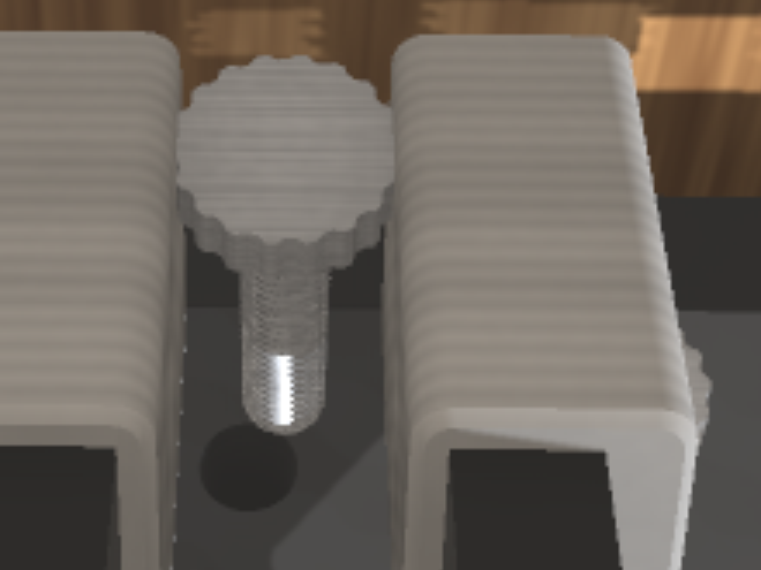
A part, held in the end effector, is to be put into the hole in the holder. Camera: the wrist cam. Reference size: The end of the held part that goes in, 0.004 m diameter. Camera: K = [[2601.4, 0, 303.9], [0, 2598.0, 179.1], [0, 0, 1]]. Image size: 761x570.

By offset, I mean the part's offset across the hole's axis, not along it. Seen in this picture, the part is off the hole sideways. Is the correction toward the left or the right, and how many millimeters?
Toward the left, 1.7 mm
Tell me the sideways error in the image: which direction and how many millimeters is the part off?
Right, 1.7 mm
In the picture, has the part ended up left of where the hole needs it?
No
